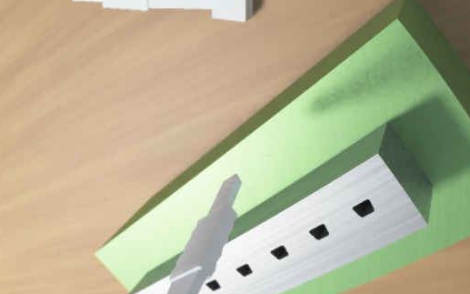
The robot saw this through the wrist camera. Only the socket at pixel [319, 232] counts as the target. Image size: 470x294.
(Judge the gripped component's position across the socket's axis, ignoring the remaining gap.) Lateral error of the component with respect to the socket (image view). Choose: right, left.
Left

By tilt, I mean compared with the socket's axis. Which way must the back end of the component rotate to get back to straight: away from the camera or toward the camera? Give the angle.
Away from the camera, 3°

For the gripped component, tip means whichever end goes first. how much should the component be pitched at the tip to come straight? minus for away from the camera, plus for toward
+3°

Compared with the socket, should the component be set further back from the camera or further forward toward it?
Further back

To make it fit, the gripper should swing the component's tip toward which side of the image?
Right

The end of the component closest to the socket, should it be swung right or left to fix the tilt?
It should be swung right.
